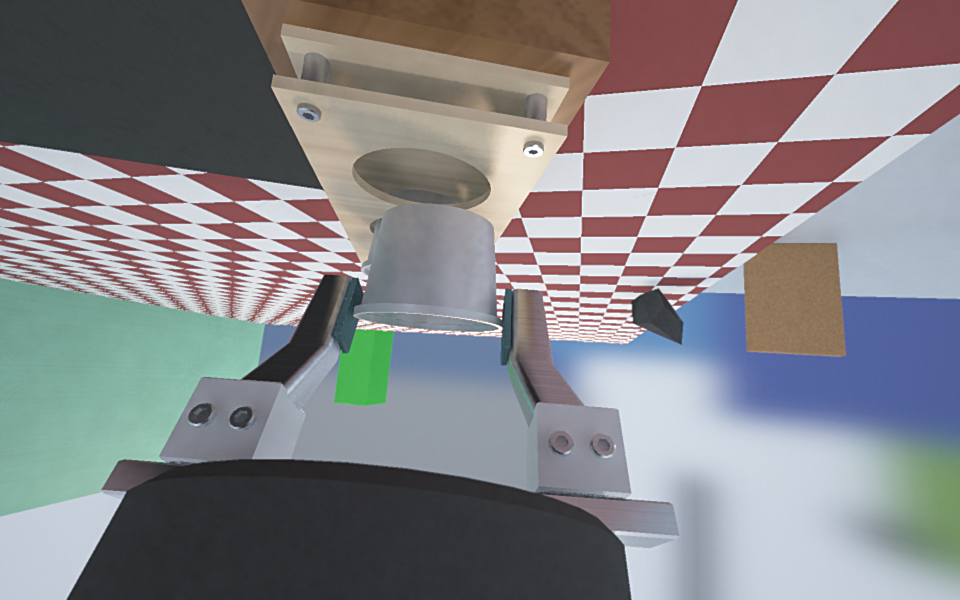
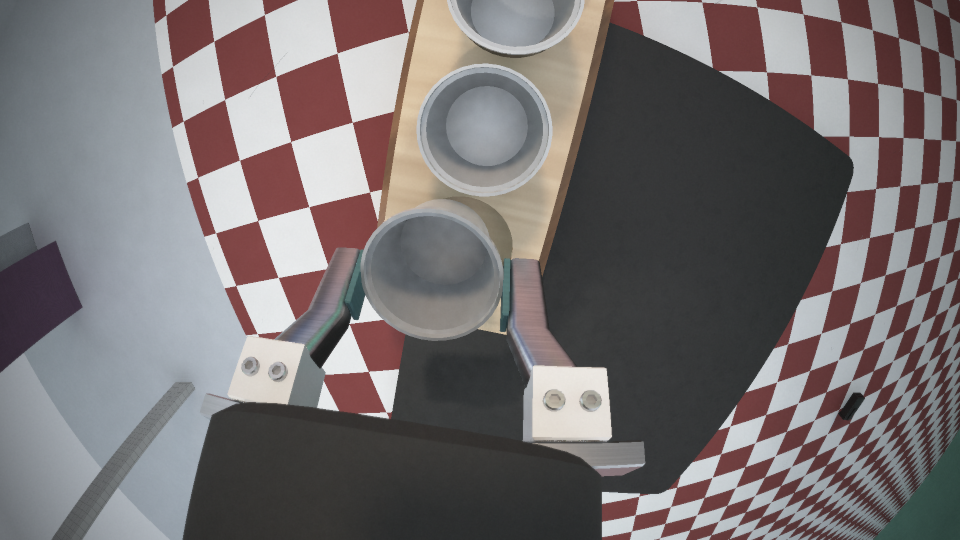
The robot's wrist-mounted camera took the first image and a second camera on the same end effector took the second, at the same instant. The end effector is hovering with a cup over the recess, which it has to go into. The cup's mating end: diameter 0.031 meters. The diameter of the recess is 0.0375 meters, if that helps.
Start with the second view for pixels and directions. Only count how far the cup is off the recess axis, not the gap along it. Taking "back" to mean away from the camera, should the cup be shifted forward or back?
back

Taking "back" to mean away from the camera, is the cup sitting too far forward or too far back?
too far forward

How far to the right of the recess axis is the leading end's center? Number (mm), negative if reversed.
-6

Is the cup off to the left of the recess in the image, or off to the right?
It's off to the left.
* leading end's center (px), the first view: (438, 226)
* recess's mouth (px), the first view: (422, 185)
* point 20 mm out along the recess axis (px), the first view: (415, 255)
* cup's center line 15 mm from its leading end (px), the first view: (433, 278)
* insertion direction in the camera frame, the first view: [0.07, -0.98, 0.17]
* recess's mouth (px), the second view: (460, 247)
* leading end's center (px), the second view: (443, 244)
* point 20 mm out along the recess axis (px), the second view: (454, 269)
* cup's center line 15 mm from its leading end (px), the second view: (436, 261)
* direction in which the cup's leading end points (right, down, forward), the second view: [0.05, -0.41, 0.91]
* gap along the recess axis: 10 mm
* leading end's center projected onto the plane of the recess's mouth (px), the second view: (447, 234)
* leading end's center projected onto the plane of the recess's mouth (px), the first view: (442, 193)
